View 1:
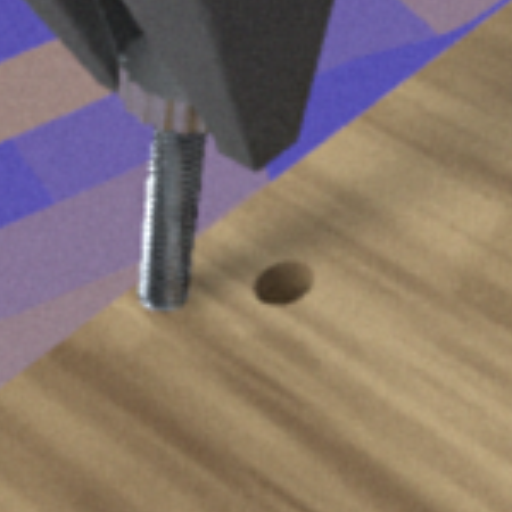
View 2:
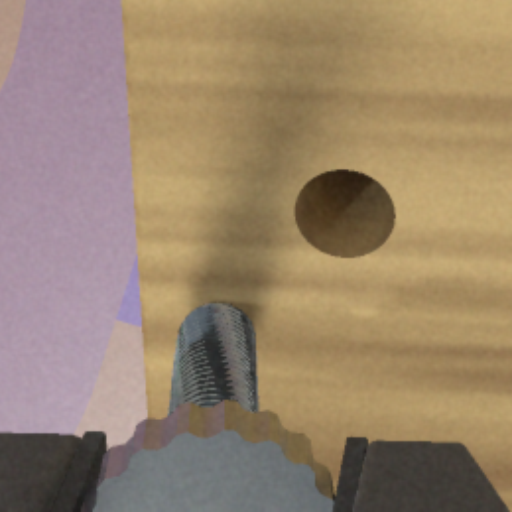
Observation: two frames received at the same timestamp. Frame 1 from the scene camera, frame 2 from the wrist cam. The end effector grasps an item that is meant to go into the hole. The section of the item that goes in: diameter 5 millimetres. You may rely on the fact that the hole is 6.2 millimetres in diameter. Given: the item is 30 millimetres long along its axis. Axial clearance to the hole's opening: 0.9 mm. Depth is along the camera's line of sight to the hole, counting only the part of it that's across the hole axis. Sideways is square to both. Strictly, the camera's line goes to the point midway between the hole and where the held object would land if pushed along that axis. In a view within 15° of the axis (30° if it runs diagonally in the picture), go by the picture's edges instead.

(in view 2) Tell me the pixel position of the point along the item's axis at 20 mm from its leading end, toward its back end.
(211, 467)
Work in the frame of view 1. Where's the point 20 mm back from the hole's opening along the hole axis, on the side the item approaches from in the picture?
(236, 139)
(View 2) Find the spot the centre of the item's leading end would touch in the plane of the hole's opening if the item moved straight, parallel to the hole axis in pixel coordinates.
(218, 330)
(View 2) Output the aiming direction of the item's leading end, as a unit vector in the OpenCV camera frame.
[-0.19, -0.11, 0.98]
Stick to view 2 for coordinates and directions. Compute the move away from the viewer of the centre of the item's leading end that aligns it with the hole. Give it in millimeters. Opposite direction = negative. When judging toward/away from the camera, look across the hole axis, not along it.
-10.7
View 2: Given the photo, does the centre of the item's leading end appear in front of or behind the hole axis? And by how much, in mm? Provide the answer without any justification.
behind, 10.7 mm
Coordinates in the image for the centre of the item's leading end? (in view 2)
(216, 338)
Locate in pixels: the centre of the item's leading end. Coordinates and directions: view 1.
(163, 296)
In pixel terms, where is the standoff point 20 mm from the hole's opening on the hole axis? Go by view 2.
(295, 415)
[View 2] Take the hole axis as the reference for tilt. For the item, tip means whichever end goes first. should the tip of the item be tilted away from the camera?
no
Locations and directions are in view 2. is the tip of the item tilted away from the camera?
yes
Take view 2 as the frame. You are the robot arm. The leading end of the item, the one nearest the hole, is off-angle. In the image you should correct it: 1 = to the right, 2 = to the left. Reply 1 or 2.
1
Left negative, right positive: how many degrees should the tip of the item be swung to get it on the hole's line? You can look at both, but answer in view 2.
6.4°
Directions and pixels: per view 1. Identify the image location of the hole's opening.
(284, 283)
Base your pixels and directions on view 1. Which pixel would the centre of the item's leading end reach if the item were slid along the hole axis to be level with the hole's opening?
(165, 302)
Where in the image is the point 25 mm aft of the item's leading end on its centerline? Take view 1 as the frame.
(183, 104)
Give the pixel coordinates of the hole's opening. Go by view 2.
(344, 214)
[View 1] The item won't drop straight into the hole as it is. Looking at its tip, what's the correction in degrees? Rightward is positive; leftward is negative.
+18.6°
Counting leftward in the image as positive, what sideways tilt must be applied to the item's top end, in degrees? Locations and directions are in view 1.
18.6°
